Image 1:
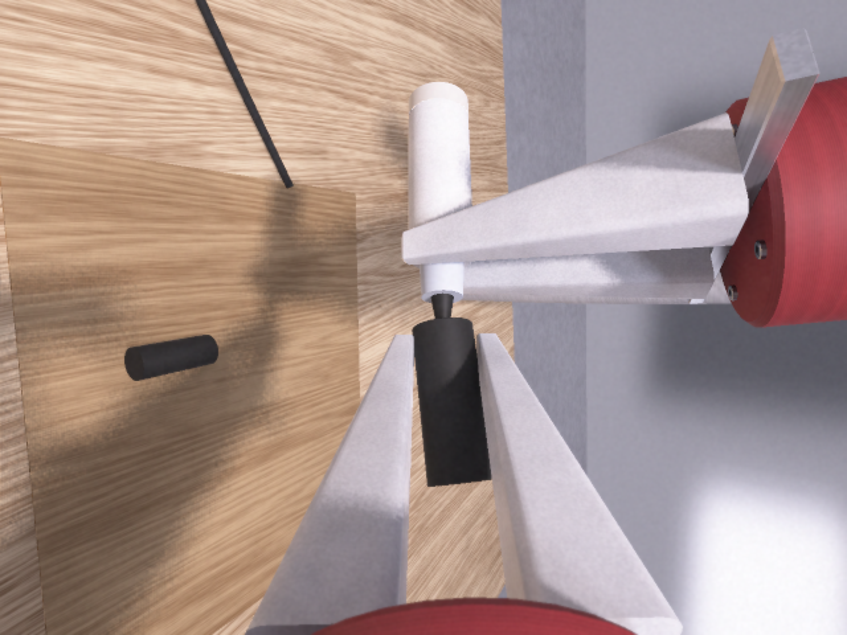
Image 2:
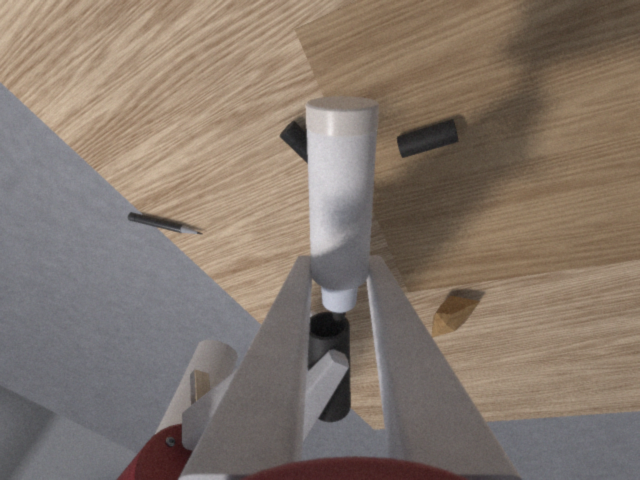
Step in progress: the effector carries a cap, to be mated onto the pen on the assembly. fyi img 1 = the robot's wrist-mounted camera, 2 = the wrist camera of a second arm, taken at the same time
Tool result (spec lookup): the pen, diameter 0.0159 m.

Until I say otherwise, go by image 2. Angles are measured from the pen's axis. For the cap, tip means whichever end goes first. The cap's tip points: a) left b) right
a

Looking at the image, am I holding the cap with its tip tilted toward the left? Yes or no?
Yes

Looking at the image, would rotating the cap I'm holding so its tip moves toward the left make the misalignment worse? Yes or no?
Yes

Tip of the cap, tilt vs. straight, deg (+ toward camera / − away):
-5°

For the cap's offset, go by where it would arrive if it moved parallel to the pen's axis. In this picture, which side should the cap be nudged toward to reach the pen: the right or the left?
It should be nudged toward the right.

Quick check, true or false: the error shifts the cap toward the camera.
True
